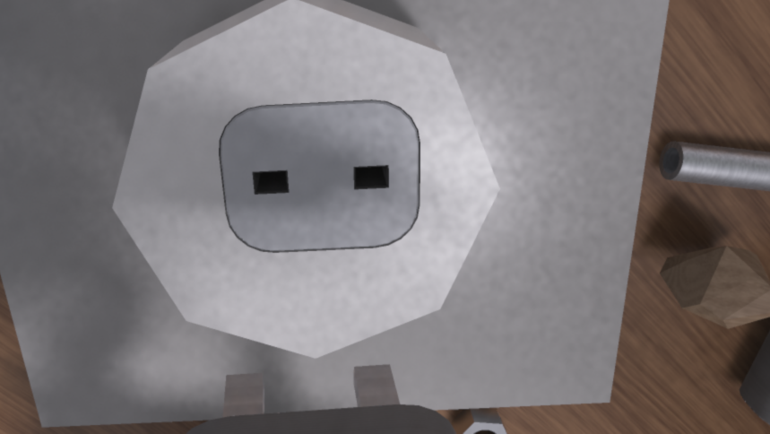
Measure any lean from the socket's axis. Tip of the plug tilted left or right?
Left

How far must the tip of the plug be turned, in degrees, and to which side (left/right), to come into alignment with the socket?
4.1 degrees, right

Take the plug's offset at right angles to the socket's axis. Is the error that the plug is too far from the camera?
Yes

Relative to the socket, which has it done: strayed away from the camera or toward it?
away

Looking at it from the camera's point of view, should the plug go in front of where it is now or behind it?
front

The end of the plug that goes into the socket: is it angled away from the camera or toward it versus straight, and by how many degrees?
Toward the camera, 3.7°

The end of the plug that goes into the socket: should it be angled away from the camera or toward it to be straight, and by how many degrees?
Away from the camera, 3.7°

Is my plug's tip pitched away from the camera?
No.

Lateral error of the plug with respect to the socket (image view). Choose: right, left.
Left

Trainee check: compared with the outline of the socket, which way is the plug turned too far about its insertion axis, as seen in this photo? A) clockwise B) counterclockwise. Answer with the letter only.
A

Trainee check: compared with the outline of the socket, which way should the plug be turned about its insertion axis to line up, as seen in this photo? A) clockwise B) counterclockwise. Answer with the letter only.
B
